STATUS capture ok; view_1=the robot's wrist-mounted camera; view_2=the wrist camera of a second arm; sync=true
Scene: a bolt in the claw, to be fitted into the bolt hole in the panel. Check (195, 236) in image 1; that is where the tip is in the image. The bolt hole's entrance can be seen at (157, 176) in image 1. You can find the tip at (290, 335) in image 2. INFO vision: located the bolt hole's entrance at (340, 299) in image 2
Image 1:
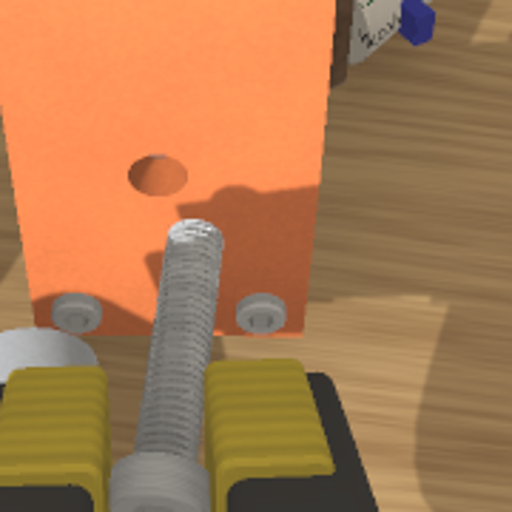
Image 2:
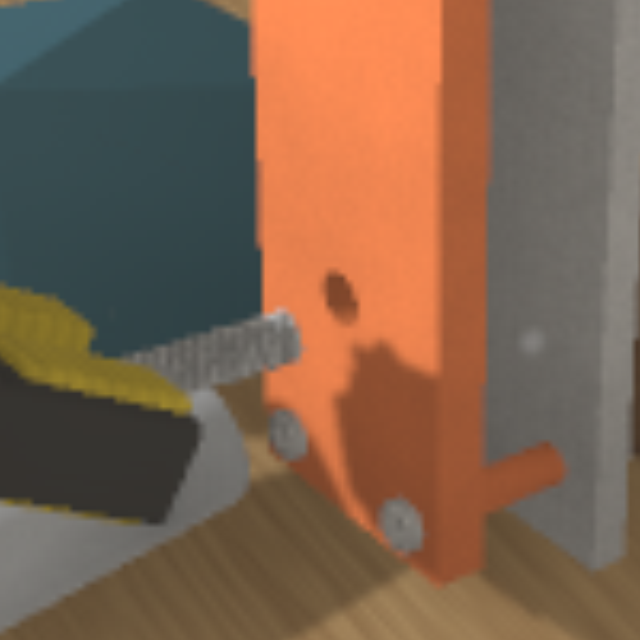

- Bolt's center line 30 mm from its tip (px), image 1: (160, 488)
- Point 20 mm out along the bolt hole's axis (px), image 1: (154, 321)
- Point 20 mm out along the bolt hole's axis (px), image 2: (186, 355)
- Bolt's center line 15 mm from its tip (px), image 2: (163, 373)
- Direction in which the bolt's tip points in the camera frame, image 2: [0.91, -0.25, 0.33]
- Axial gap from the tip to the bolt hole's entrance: 9.4 mm
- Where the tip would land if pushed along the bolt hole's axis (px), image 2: (362, 309)
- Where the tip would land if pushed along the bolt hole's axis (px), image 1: (195, 171)

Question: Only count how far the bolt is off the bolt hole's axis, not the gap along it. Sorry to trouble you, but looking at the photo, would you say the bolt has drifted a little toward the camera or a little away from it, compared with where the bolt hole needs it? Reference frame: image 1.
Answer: toward

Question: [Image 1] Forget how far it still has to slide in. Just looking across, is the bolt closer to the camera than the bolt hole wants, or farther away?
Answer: closer

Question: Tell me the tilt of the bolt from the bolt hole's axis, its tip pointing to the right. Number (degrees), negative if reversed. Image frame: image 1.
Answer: 5.8

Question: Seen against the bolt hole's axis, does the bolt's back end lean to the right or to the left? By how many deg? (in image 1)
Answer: Left, 5.8°

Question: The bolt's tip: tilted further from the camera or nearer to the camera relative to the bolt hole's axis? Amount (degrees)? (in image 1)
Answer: Nearer, 0.3°

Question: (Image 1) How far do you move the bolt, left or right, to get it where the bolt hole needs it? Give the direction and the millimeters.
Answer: 4.0 mm left

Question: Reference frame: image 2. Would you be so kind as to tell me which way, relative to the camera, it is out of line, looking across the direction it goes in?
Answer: Toward the camera

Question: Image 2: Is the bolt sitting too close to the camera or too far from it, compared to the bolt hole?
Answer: Too close

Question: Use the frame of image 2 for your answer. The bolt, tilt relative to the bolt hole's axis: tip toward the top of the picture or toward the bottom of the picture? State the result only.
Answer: Down

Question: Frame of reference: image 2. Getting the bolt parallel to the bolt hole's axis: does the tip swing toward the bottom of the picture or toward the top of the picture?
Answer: Up
